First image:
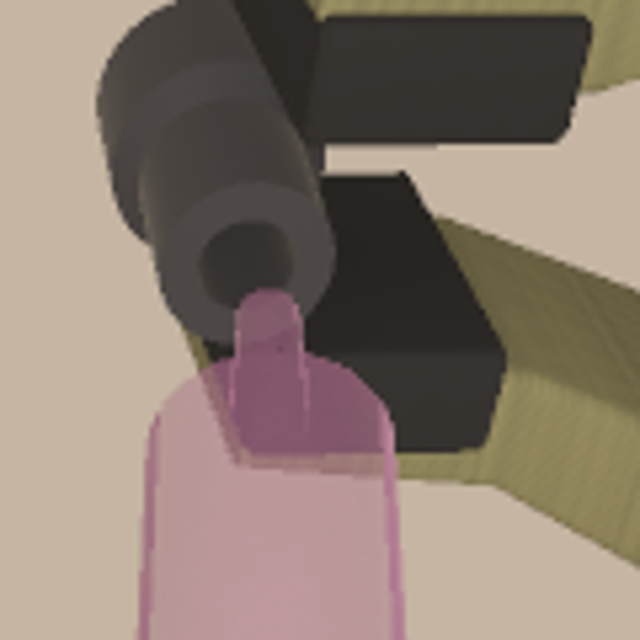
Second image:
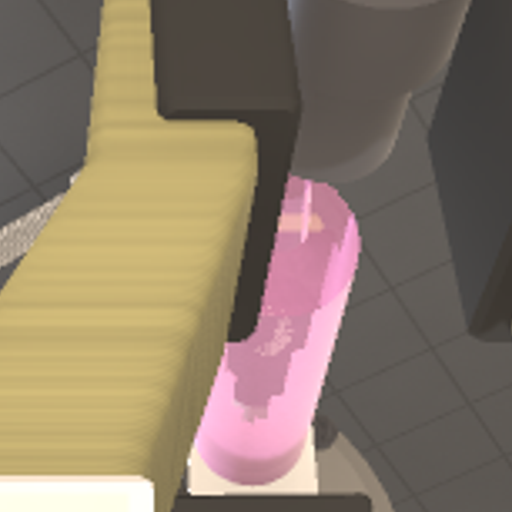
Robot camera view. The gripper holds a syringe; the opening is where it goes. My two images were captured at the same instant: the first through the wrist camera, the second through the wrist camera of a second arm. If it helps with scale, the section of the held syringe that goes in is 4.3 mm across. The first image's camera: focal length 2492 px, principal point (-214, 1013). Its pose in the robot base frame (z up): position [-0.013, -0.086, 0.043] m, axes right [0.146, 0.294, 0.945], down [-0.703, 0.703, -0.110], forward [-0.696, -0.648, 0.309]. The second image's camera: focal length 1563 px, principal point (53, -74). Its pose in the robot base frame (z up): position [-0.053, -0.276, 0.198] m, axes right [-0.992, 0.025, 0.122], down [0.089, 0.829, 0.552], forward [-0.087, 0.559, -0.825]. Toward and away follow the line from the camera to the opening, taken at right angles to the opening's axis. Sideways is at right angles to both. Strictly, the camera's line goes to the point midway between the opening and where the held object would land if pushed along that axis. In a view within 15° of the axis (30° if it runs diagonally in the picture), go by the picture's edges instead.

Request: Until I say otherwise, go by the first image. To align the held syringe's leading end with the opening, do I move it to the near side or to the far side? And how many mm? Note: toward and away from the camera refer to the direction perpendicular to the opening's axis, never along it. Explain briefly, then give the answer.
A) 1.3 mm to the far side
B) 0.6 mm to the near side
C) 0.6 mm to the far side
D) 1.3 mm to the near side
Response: The first image: tip at (268, 316), opening at (246, 265)
The second image: tip at (288, 177), opening at (322, 119)
Let g be the gap along the axis, d the offset away from the first image's camera, and s the offset to the right in the first image
s ≈ 0.4 mm
In the first image it looks 3.0 mm out along the axis: 0.5 g + 0.87 d = 3.0
In the second image it looks -1.3 mm across the axis (right is positive): 1.0 d - 0.07 s = -1.3
Solving: g = 8.2 mm, d = -1.3 mm
Answer: A
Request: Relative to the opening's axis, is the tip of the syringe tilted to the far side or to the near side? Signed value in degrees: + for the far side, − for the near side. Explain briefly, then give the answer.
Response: If it were straight, the syringe would be seen about 31° from end-on
It's seen about 33° from end-on
Its back end leans 33 - 31 = 2° to the far side, so its tip points to the near side
Answer: -2
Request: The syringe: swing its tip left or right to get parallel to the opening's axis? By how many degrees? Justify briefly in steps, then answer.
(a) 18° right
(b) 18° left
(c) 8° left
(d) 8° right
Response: Tip at (268, 316)
20 mm back along its center line: (269, 541)
If it were straight, that would be at (325, 518)
The difference has a component of 60.5 px left
At about 20.51 px/mm, that's 60.5 / 20.51 = 2.9 mm
Its back end leans asin(2.9 / 20) = 8° that way, so its tip points right
Answer: c
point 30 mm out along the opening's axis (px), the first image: (329, 560)
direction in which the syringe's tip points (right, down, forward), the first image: [0.12, -0.75, 0.65]
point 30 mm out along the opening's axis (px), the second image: (271, 308)
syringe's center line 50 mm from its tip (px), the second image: (258, 370)
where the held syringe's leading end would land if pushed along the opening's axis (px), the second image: (303, 117)
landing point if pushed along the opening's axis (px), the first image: (247, 244)
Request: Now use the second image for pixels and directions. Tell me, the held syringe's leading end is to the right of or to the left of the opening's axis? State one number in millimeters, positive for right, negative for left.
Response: -1.3
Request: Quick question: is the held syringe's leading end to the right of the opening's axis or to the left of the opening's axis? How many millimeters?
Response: left, 1.3 mm
